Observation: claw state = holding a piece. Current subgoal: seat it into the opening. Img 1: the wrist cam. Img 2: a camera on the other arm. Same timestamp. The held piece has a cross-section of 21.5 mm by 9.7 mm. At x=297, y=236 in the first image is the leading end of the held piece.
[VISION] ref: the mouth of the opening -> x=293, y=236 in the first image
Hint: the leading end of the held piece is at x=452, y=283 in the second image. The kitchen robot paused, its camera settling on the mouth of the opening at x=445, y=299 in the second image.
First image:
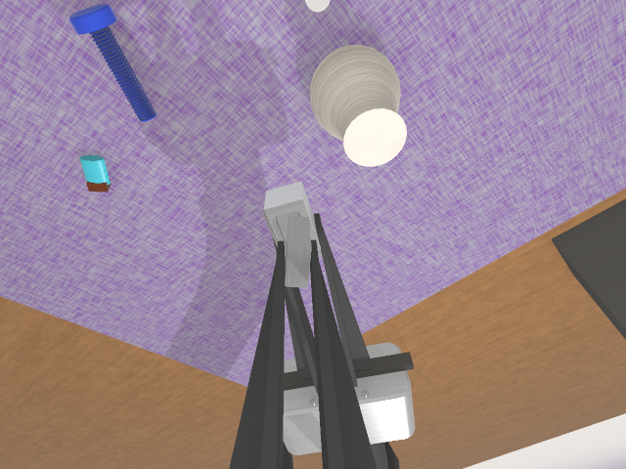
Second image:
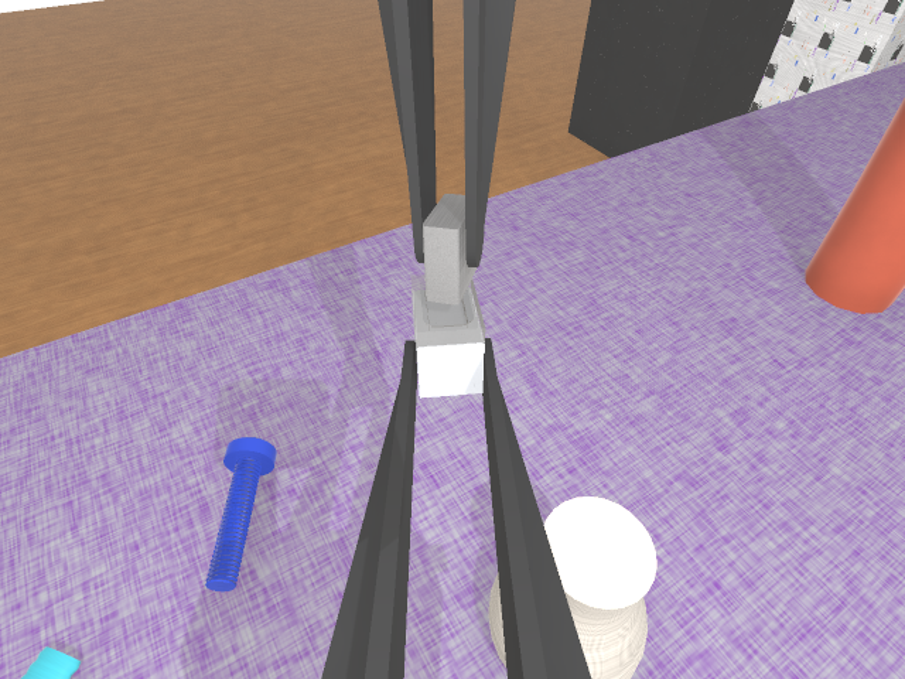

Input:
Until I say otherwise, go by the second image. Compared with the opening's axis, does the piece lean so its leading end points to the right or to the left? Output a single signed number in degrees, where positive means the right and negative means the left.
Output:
0
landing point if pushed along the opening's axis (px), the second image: x=452, y=295
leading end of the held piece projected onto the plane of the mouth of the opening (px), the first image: x=296, y=231
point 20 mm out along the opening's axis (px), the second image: x=444, y=236
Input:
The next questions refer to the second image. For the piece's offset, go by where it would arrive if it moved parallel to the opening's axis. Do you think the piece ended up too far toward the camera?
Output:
No
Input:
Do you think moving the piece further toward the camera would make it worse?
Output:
No
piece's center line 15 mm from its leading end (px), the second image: x=451, y=236
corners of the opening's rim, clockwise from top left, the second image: x=424, y=281, x=459, y=278, x=468, y=320, x=429, y=323
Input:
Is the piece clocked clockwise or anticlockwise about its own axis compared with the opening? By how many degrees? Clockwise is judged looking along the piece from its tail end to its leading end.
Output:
clockwise, 22°
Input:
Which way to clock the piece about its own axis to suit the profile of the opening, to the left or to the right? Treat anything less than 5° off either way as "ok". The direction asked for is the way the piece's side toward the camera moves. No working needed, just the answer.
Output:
right
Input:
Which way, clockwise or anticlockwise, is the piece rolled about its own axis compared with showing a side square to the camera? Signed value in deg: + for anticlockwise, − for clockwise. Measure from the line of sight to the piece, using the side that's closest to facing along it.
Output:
-16
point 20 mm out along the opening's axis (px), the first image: x=293, y=262
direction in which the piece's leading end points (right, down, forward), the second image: [0.01, 0.80, 0.60]
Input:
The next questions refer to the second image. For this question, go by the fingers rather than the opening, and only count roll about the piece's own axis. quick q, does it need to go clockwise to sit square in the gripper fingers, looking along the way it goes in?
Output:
no
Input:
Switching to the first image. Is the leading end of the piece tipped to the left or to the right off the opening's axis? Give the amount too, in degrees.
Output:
0°
